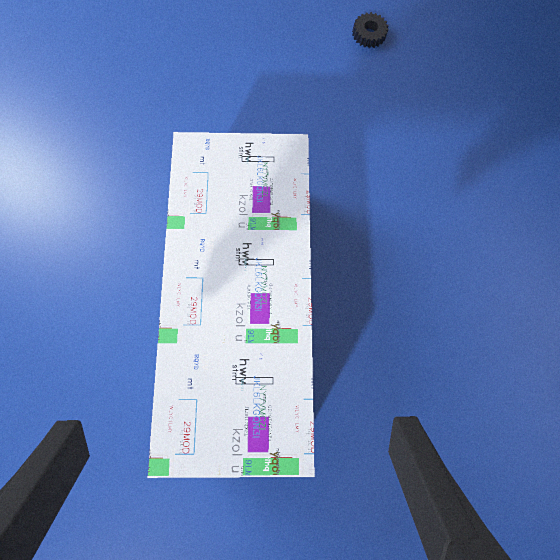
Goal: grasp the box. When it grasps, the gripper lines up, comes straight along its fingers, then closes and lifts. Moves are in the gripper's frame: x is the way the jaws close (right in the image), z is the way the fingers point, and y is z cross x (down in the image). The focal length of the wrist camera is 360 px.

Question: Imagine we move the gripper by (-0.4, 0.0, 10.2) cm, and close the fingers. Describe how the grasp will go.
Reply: It's held firmly, and lifts cleanly.
